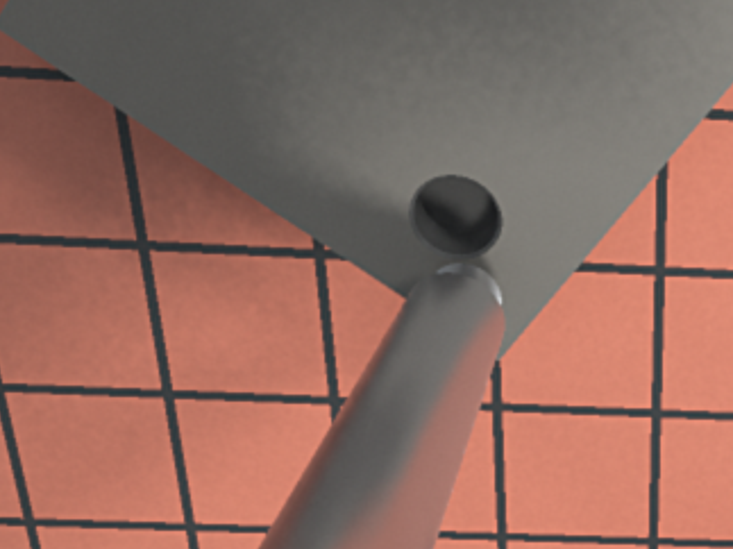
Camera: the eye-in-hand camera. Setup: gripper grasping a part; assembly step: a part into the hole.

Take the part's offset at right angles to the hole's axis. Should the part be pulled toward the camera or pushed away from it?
pulled
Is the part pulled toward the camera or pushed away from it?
pushed
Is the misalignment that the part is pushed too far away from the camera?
Yes
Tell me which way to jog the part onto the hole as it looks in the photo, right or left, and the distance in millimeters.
Left, 2.4 millimeters
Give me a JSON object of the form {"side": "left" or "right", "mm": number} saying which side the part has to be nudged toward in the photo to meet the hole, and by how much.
{"side": "left", "mm": 2.4}
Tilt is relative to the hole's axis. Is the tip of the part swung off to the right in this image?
Yes.
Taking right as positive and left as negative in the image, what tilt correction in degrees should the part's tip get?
-6°
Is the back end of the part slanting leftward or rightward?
It slants leftward.
